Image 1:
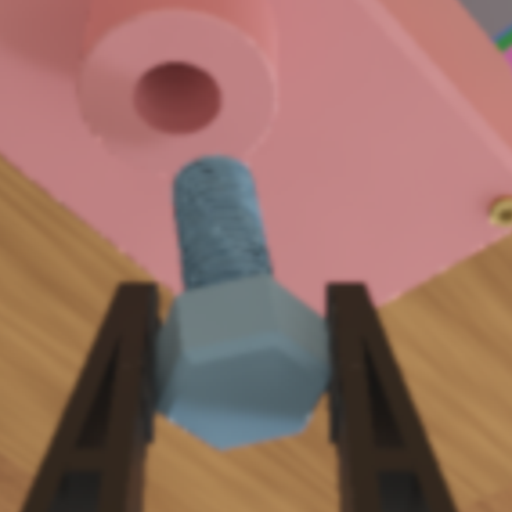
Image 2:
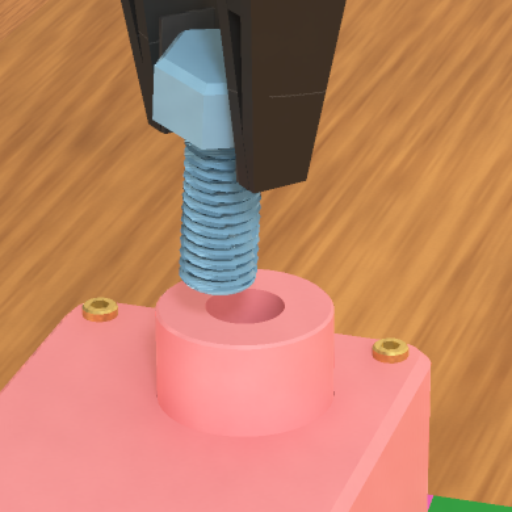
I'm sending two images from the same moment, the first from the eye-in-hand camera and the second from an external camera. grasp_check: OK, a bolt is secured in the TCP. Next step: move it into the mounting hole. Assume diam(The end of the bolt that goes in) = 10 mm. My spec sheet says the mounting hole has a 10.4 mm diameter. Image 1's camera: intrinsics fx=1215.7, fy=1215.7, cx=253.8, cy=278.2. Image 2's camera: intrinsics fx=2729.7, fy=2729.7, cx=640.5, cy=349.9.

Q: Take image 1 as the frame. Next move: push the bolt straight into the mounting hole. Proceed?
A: No. Swing the bolt's tail end 7 deg to the left, pivoting on its tip. Move the bolt 4.6 mm to the left and 6.1 mm nearer to the camera. Then slide it straight in.
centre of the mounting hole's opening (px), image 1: [177, 99]
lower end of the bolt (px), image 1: [212, 185]
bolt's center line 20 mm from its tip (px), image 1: [232, 311]
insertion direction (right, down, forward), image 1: [0.00, -0.69, 0.72]
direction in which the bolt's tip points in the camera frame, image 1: [-0.13, -0.70, 0.70]
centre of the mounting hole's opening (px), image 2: [245, 305]
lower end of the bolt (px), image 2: [217, 276]
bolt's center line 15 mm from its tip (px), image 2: [222, 175]
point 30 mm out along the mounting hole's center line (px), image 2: [243, 93]
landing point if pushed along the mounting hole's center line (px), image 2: [218, 330]
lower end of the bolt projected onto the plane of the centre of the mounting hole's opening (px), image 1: [214, 143]
